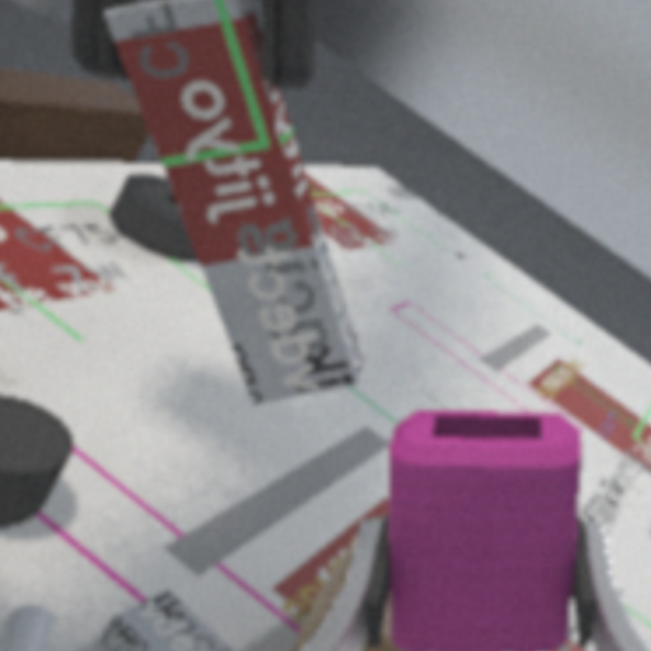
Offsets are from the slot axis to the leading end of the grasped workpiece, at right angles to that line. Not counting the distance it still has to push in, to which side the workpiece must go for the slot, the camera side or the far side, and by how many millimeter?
To the camera side, 8 mm.
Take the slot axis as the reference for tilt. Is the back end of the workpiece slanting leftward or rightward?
It slants leftward.
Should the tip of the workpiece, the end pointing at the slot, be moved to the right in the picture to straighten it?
No
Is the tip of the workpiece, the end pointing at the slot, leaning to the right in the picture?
Yes
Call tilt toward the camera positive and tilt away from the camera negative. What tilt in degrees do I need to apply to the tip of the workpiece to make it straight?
+3°
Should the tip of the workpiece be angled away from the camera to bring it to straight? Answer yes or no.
no
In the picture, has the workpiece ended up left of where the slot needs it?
Yes
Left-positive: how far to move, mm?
-29 mm
